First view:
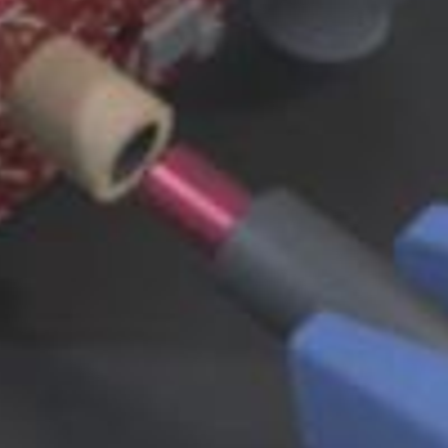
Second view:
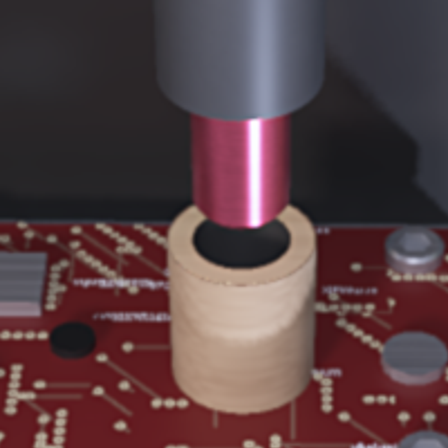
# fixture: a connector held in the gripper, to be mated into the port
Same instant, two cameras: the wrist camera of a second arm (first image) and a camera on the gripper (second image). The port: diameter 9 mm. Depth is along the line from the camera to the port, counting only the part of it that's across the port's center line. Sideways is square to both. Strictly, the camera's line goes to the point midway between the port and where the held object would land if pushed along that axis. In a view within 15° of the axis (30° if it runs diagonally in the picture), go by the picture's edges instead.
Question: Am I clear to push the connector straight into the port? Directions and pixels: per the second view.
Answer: Yes. It's lined up and straight, so guide it straight in.
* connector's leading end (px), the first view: [156, 169]
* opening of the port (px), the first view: [134, 153]
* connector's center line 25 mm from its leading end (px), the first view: [326, 295]
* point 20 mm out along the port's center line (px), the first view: [267, 252]
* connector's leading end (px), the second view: [241, 208]
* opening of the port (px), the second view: [241, 239]
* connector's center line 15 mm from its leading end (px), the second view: [240, 62]
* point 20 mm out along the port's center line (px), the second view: [239, 45]
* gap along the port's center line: 3 mm
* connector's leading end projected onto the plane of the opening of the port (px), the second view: [241, 239]
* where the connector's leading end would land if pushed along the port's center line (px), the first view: [134, 153]
